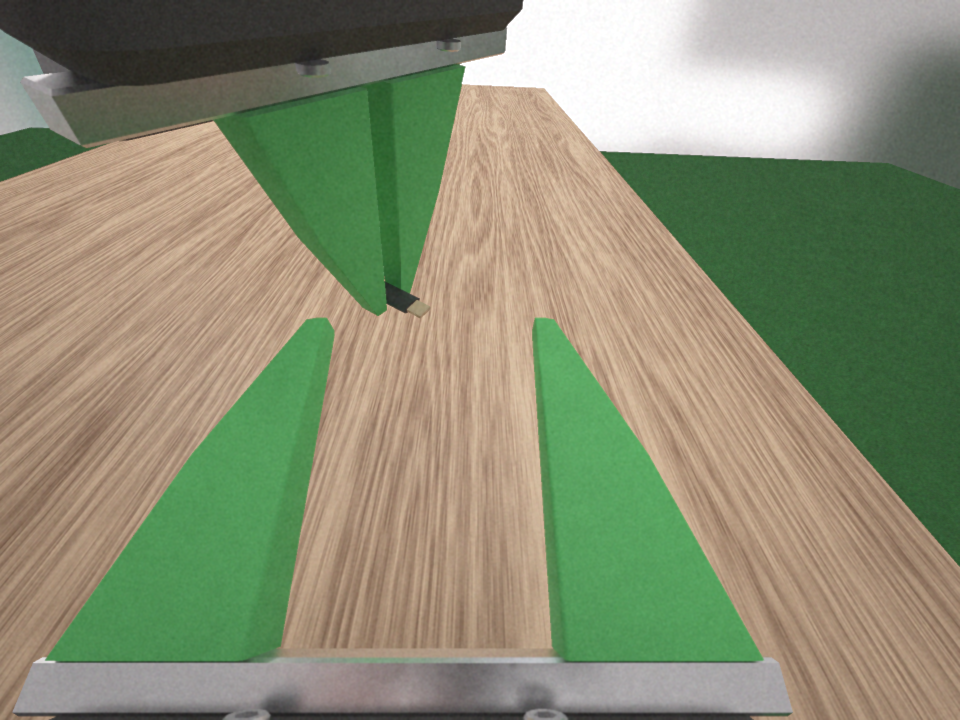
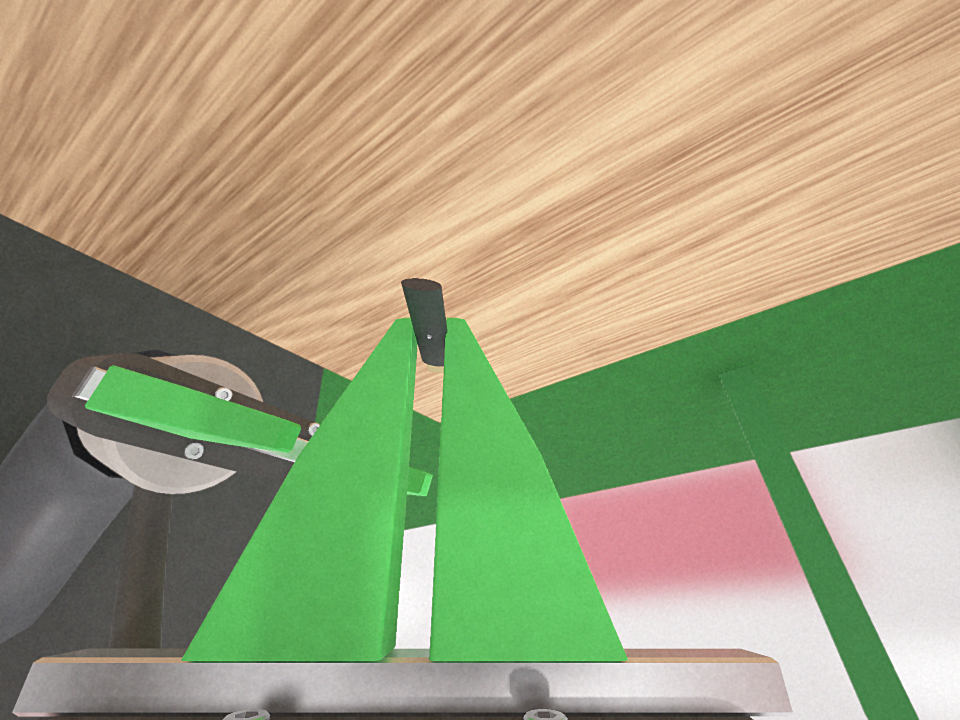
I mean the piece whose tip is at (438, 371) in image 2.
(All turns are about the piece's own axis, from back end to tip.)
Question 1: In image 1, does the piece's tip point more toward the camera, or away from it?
Toward
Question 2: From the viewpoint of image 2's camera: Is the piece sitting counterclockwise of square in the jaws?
No
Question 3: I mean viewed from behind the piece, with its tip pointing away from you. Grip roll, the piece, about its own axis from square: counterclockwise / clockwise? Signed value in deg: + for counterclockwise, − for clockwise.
-8.1
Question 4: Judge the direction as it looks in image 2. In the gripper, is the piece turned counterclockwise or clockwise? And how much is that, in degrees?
Clockwise, 8.1°
